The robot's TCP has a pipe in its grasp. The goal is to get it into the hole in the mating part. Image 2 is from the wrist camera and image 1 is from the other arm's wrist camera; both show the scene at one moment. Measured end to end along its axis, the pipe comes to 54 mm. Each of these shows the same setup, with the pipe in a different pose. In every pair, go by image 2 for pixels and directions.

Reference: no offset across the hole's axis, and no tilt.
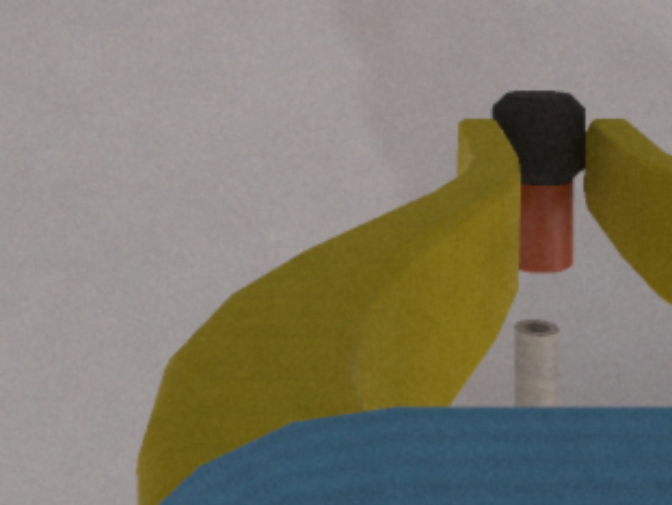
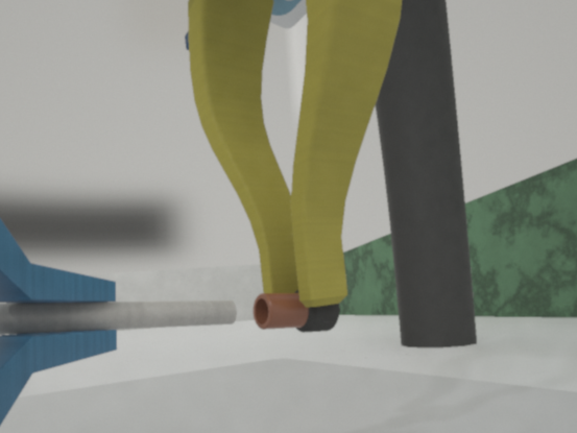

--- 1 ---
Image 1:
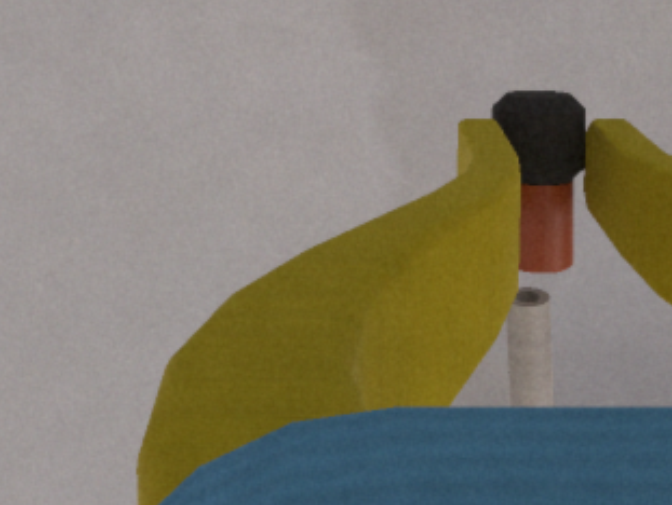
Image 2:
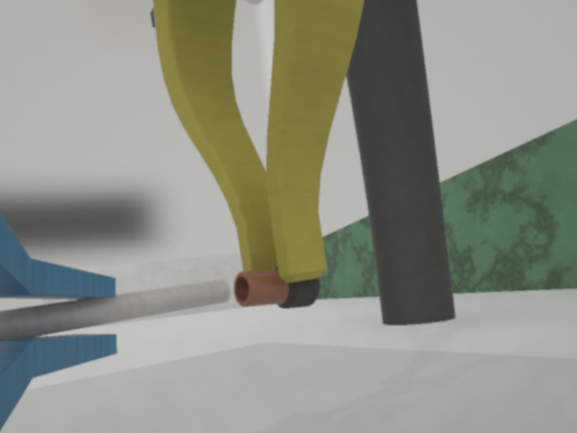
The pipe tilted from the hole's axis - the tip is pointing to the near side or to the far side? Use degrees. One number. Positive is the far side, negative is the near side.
+4

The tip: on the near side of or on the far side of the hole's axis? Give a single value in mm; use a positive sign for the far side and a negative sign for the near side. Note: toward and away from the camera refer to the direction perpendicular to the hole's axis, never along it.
+1

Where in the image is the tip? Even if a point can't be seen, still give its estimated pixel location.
(223,290)

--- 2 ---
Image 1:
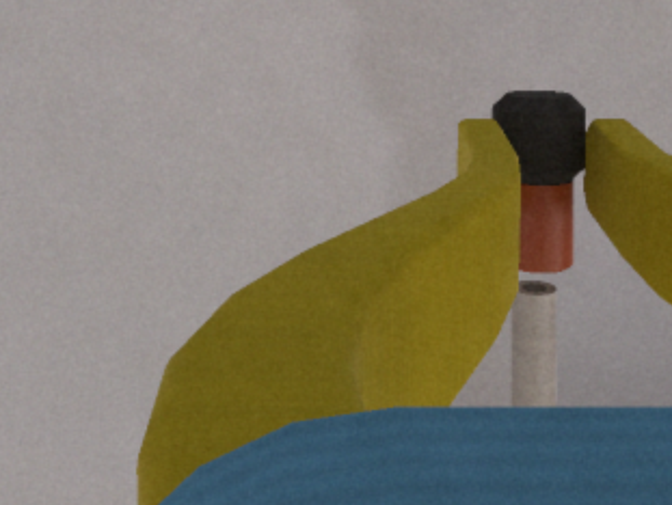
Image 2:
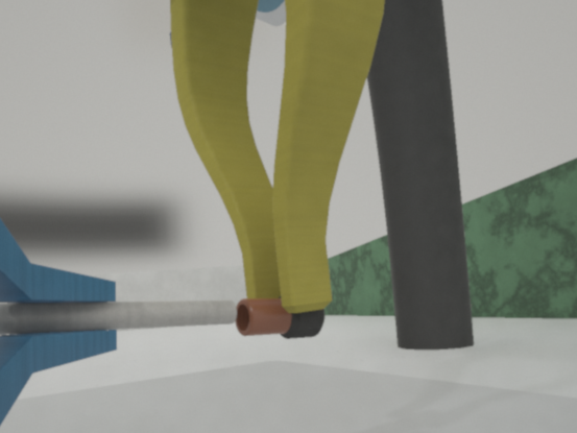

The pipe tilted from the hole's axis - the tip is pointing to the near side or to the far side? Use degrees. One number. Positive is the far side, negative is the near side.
0

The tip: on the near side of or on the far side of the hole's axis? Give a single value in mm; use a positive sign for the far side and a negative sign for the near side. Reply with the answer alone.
+1

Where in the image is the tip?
(231,312)
